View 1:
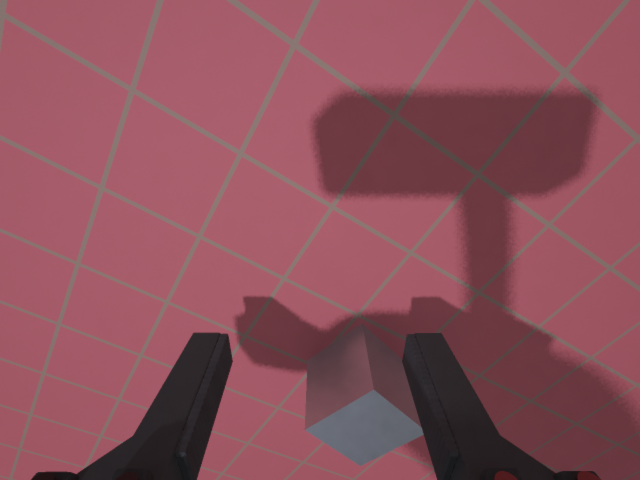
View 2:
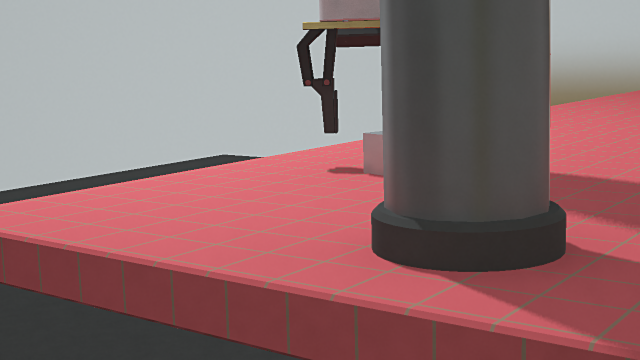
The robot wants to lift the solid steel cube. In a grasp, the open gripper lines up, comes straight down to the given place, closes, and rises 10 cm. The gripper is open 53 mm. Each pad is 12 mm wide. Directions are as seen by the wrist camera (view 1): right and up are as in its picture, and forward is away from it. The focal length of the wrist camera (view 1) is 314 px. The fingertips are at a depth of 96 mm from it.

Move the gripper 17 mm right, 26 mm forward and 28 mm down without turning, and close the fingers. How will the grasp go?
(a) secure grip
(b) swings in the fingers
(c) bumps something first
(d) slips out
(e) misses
a

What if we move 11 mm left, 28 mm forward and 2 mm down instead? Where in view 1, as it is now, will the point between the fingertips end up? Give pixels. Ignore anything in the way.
(289, 328)

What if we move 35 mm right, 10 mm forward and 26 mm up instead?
(420, 259)
